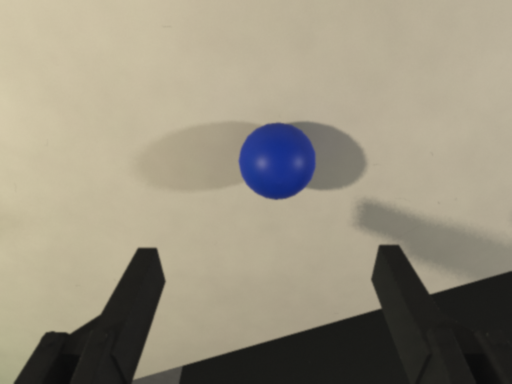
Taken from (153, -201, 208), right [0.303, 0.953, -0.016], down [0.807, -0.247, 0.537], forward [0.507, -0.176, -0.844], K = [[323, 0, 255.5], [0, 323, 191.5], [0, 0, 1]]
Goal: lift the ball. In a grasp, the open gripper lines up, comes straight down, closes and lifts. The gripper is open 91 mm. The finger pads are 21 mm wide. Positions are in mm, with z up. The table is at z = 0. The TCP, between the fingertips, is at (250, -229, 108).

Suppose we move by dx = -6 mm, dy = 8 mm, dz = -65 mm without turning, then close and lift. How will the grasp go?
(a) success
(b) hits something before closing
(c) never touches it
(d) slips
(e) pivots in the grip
d
